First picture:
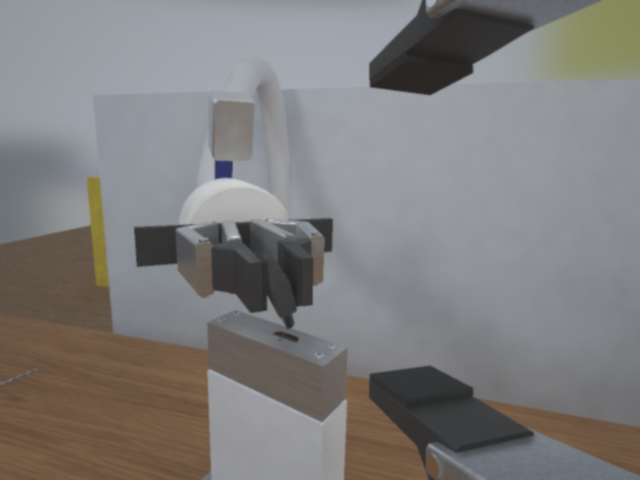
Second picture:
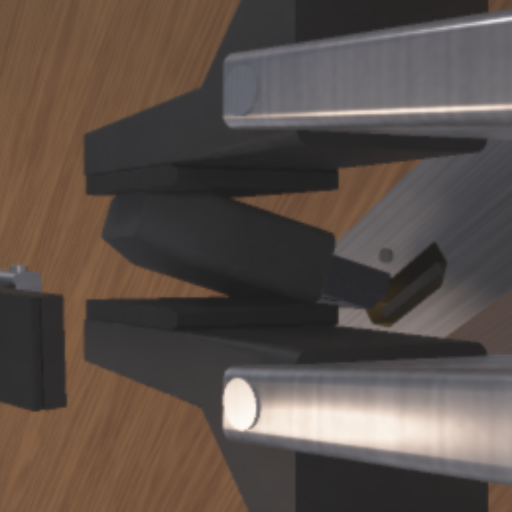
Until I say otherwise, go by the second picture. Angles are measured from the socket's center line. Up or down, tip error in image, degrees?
Down 18°
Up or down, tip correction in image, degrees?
Up 18°
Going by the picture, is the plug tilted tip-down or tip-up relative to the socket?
tip-down
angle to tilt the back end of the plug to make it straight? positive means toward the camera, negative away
+10°
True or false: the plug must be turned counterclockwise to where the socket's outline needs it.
True
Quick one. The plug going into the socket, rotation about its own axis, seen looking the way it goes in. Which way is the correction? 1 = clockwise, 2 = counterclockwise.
2
